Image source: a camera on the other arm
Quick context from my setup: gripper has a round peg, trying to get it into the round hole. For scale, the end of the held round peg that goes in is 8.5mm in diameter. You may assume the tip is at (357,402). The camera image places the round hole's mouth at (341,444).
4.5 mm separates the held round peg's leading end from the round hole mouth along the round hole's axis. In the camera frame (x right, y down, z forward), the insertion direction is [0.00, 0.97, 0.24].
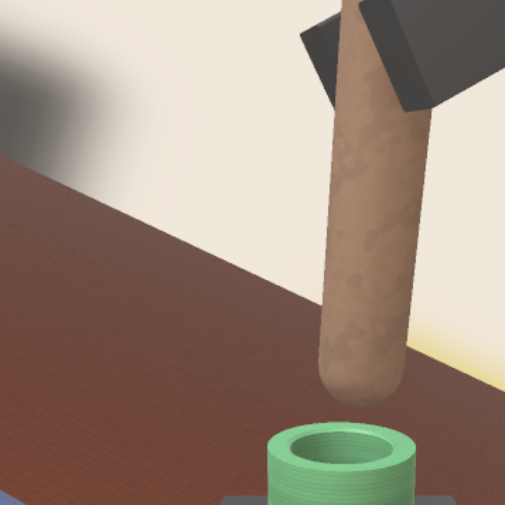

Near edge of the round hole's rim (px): (340,462)
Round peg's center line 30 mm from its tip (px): (384,90)
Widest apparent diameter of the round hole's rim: 103 px
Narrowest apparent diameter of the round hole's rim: 34 px
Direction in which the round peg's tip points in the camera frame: [-0.06, 0.92, 0.38]
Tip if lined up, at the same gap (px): (341,402)
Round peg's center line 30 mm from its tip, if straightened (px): (362,90)
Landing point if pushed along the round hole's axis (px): (357,444)
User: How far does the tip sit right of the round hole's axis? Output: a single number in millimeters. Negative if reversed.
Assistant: 2
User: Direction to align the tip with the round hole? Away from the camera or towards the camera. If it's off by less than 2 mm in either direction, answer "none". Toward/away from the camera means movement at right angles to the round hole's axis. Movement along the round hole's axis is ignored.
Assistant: none
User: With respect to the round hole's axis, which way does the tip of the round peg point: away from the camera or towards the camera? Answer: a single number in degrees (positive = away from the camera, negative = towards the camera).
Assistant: 8
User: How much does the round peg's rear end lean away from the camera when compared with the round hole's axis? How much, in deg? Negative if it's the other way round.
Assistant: -8
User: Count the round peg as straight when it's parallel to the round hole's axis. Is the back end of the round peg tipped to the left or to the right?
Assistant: right
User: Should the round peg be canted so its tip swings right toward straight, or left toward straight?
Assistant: Right
